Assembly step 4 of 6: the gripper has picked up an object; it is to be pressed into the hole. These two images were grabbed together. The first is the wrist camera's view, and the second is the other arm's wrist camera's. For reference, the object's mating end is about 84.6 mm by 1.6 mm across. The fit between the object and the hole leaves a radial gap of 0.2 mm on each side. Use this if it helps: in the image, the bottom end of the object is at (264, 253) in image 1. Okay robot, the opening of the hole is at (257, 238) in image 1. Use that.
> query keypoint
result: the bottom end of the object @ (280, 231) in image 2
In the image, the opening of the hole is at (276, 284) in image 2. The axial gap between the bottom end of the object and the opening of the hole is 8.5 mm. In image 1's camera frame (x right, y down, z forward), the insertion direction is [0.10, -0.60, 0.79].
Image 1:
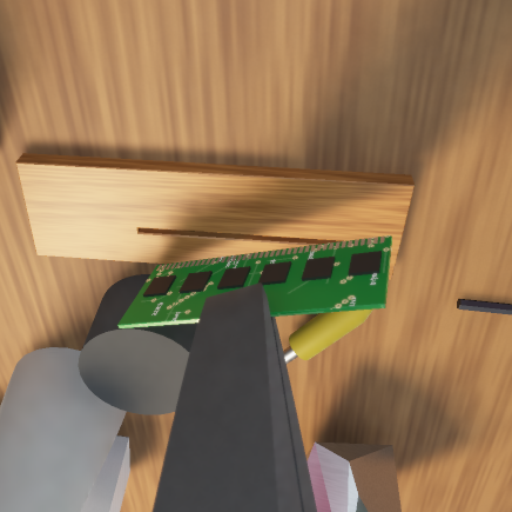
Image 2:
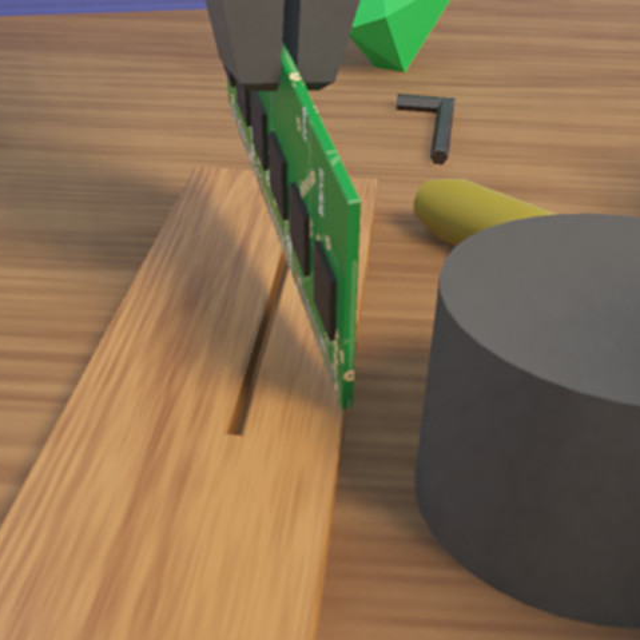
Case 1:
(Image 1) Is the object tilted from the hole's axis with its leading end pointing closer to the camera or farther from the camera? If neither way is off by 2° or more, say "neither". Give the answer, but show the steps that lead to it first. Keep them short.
If it were straight, the object would be seen about 36° from end-on
It's seen about 36° from end-on
Its back end leans 36 - 36 = 0°
=> neither
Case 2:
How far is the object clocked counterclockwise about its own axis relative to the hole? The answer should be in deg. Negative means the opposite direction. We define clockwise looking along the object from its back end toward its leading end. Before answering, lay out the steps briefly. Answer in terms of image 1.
Across its leading end, its midline runs from (162, 266) to (385, 237)
Matched to the hole, that would run from (154, 233) to (385, 275)
So it's rolled about 20° counterclockwise
=> 20
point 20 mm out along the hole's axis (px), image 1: (254, 273)
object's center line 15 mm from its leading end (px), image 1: (253, 278)
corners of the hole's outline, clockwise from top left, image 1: (142, 228), (375, 243), (374, 248), (142, 233)
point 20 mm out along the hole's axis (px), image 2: (279, 173)
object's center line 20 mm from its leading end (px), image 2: (277, 125)
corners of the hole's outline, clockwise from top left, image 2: (299, 189), (309, 190), (243, 426), (228, 425)
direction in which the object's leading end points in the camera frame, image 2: [0.02, 0.70, 0.72]
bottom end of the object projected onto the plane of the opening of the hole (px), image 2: (279, 277)
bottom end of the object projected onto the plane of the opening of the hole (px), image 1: (265, 238)
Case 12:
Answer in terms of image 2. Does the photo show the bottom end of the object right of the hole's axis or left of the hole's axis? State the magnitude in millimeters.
right, 0.4 mm
